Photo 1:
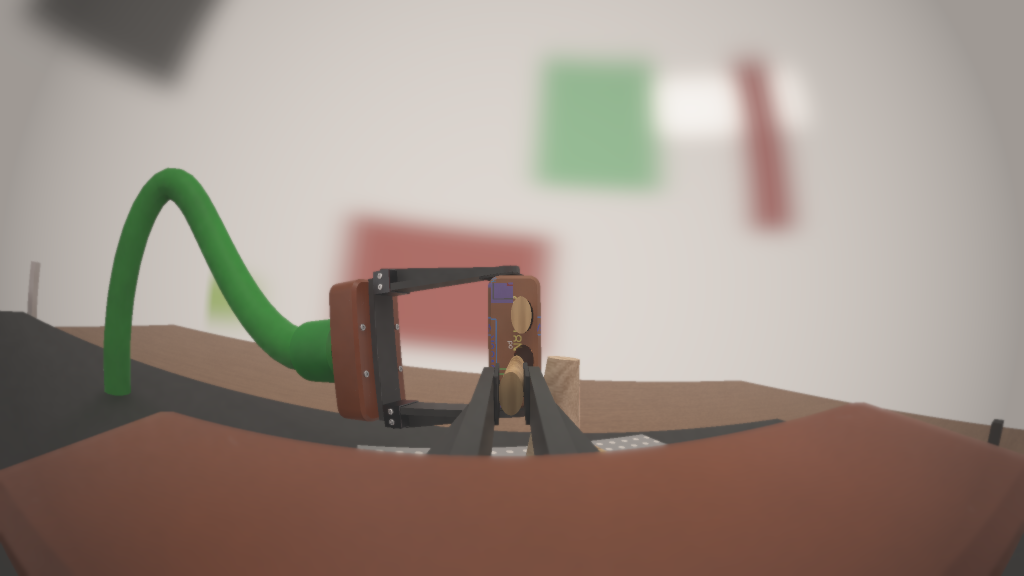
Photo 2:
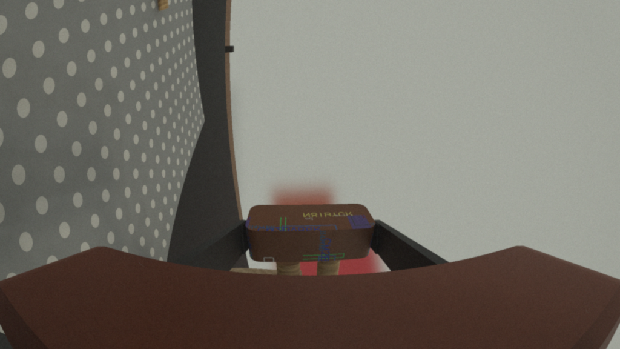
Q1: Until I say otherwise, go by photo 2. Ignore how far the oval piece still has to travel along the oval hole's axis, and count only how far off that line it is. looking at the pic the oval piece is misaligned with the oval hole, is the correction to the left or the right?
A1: to the right
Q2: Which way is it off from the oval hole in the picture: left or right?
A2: Left
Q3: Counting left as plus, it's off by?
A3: 3.6 mm
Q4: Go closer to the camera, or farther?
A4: Farther.
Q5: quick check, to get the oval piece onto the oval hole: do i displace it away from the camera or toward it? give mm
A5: away from the camera, 3.4 mm
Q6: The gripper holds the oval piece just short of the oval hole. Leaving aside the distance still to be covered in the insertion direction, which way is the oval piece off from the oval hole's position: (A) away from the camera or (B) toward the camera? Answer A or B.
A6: B
